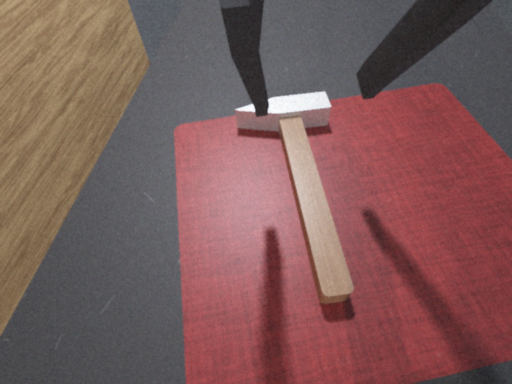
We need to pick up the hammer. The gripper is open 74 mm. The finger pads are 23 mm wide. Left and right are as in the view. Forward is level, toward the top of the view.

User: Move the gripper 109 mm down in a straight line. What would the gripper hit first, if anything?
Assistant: The table
